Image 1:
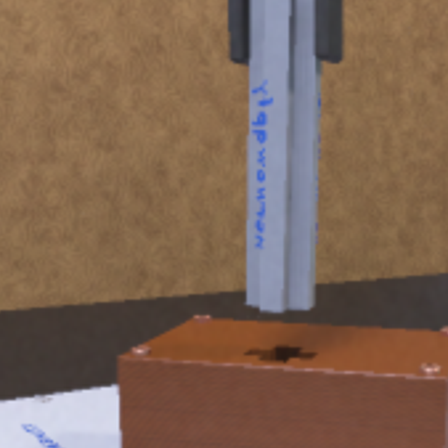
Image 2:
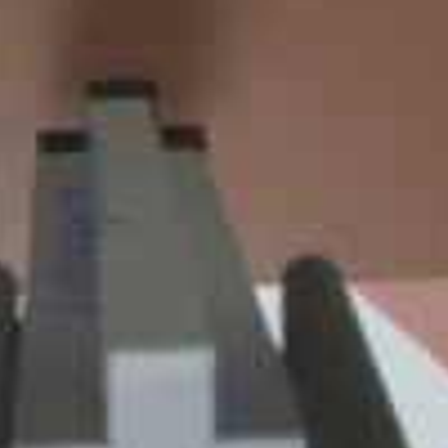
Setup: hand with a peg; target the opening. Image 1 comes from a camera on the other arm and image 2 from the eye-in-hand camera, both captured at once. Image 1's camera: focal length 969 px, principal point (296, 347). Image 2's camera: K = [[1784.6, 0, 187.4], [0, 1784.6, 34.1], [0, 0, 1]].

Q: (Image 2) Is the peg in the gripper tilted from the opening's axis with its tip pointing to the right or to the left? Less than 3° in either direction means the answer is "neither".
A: neither
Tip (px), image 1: (280, 306)
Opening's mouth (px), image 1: (280, 353)
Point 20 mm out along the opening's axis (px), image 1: (280, 290)
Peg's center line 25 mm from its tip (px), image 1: (282, 225)
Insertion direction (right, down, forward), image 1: [0.00, 0.98, 0.22]
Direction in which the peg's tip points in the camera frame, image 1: [-0.03, 0.97, 0.22]
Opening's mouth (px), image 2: (122, 162)
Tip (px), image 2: (119, 180)
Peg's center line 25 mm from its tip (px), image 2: (126, 231)
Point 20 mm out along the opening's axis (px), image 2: (124, 198)
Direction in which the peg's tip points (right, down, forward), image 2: [-0.07, -0.14, 0.99]
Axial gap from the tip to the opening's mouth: 15 mm
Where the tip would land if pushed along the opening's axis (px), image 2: (118, 155)
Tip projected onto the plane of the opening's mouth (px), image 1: (280, 353)
